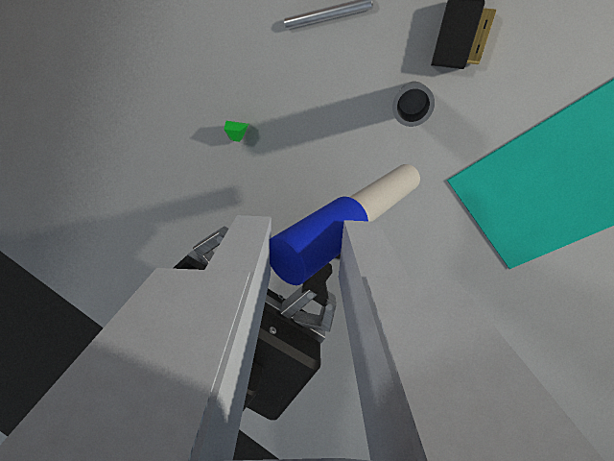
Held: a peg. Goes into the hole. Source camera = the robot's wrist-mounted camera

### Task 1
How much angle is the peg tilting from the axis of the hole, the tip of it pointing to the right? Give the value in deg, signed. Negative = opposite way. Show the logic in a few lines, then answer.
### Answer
Tip at (407,177)
50 mm back along its center line: (356,212)
If it were straight, that would be at (406,211)
The difference has a component of 49.8 px to the left
At about 2.44 px/mm, that's 49.8 / 2.44 = 20.4 mm
Its tail end leans asin(20.4 / 50) = 24° that way, so its tip points to the right
=> 24
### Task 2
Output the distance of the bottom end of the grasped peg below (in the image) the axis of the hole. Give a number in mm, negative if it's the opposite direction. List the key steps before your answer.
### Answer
Tip at (407,177), hole at (413,105)
Gap along the axis ≈ 9.8 mm
Pushed straight in, it lands at (407,172)
Its miss has a component of 66.8 px toward the bottom of the picture
Scale that way ≈ 1.91 px/mm
Offset = 66.8 / 1.91 = 35.0 mm
=> 35.0
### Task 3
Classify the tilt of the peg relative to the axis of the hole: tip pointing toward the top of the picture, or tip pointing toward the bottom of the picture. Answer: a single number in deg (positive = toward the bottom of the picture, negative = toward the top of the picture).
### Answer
-5
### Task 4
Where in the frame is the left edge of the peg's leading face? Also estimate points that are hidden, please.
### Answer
(396,174)
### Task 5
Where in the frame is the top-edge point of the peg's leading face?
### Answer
(408,165)
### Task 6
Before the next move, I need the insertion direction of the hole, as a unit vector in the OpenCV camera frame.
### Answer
[0.28, -0.42, 0.86]
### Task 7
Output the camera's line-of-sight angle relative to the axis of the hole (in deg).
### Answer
5
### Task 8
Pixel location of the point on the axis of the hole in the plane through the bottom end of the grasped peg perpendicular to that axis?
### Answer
(413,107)
